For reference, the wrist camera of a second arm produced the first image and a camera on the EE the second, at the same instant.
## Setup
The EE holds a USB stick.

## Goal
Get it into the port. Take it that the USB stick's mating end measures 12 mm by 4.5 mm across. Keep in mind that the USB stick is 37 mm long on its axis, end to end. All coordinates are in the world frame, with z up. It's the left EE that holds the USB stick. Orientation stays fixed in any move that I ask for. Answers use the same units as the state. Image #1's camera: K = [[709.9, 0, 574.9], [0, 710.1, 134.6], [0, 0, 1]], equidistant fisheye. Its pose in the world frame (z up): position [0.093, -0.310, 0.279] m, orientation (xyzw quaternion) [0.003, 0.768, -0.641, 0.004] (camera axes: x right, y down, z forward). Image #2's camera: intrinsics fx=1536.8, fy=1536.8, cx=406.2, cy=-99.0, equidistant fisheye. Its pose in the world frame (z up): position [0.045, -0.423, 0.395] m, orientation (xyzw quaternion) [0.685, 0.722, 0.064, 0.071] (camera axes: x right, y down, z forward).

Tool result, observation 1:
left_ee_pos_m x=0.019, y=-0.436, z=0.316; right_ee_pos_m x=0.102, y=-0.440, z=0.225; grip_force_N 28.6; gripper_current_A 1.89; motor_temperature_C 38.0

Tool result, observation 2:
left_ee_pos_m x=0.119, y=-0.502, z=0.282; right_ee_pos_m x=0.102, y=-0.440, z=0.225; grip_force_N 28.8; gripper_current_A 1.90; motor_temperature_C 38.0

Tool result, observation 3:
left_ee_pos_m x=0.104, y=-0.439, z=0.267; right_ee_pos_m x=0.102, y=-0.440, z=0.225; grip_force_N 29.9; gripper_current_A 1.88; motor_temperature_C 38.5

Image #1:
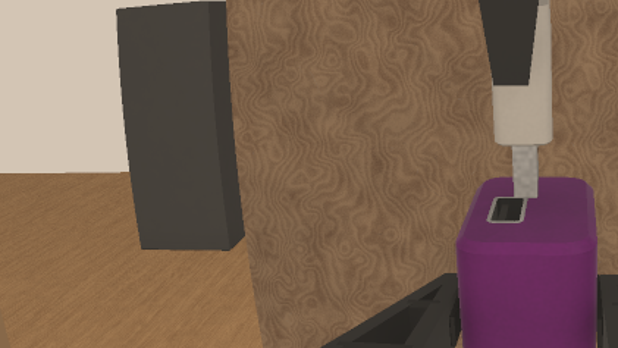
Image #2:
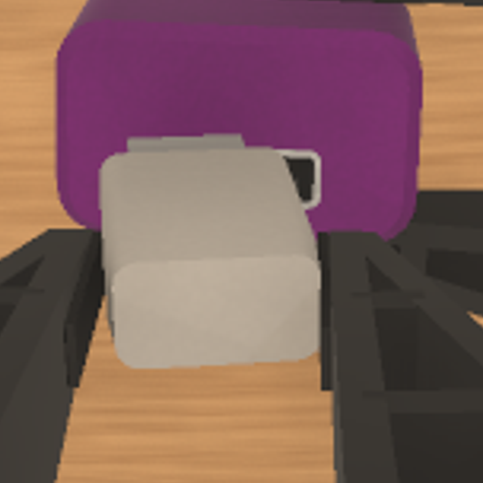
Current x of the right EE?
0.102

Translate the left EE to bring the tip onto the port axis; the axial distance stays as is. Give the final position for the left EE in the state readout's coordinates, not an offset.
x=0.107, y=-0.432, z=0.267
